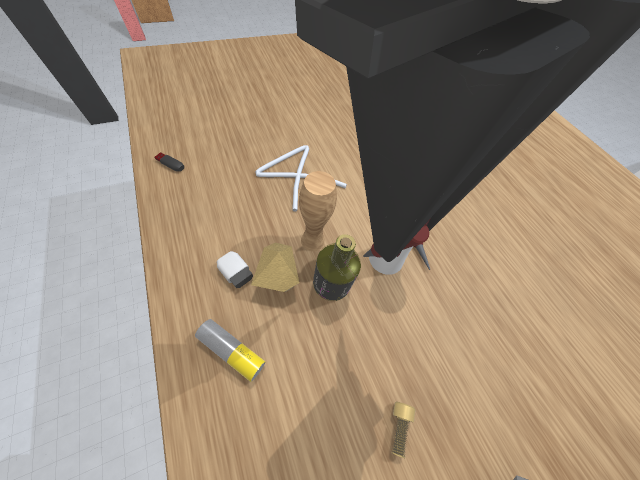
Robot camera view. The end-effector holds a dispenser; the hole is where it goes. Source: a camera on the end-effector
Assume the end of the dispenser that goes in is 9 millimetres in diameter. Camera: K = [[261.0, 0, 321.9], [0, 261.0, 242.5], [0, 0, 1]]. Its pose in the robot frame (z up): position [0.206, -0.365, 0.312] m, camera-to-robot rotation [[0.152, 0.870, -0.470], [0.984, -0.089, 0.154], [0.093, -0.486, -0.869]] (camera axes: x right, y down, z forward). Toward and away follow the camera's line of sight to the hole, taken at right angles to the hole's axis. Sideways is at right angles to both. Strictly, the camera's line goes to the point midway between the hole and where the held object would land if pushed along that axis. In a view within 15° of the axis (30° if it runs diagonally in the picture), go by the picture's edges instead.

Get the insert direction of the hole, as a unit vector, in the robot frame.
[0.00, 0.00, -1.00]
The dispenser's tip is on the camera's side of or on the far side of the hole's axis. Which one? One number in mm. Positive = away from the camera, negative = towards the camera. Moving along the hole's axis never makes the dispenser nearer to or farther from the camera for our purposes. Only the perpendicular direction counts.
-5
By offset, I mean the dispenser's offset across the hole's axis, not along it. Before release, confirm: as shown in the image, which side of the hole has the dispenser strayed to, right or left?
Right
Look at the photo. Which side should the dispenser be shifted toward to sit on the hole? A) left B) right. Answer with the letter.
A
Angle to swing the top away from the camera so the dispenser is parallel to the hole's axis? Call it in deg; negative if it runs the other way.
15.4
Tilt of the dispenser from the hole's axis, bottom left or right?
left
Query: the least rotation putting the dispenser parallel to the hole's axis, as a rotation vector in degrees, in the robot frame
[1, -19, 0]
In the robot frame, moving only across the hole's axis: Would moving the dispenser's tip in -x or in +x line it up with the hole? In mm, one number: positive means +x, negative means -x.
-14
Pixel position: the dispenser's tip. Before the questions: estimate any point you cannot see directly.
x=364, y=256
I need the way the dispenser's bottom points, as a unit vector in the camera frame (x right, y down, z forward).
[-0.15, 0.18, 0.97]
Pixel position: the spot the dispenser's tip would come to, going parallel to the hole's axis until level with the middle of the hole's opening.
x=364, y=256
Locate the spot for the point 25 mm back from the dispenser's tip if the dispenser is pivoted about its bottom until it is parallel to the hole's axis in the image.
x=371, y=241
